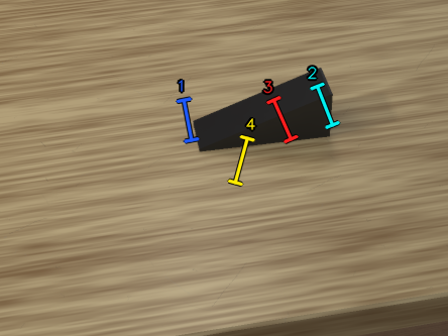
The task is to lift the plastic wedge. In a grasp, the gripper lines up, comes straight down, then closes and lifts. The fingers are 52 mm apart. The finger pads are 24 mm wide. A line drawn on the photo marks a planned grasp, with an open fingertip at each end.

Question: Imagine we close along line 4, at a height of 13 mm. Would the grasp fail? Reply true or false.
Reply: true
